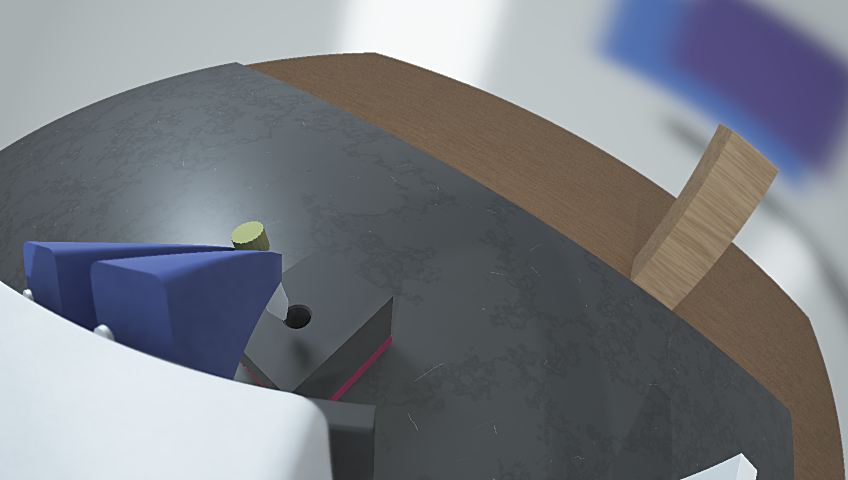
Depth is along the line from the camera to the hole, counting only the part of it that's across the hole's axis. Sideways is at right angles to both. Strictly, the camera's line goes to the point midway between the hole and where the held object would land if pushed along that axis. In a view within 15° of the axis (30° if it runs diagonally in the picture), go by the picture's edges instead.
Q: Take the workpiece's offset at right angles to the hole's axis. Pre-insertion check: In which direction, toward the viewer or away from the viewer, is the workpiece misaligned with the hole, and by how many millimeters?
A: Toward the viewer, 6 mm

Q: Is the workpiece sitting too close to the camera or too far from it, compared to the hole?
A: Too close

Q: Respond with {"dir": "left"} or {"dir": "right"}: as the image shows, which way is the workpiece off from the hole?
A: {"dir": "left"}

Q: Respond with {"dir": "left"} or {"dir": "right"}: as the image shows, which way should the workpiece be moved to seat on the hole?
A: {"dir": "right"}

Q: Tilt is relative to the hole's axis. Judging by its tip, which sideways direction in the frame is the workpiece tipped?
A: Right

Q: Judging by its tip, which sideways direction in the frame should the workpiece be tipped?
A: Left

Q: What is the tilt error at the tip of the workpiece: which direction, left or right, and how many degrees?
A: Right, 5.4°
